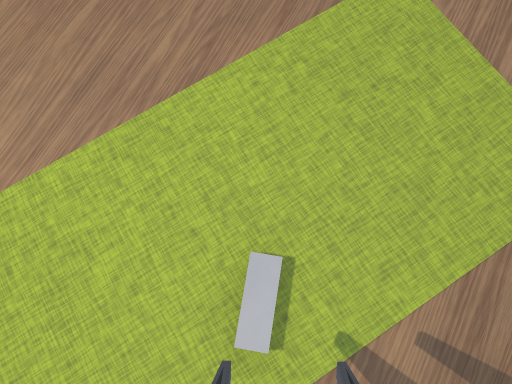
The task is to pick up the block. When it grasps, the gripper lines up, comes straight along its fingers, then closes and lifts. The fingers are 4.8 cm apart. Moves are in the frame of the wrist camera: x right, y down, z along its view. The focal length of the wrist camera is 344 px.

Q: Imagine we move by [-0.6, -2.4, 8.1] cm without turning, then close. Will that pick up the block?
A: No

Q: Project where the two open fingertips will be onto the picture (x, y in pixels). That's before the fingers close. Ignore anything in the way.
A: [230, 273] and [299, 274]

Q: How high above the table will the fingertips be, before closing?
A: 1.7 cm
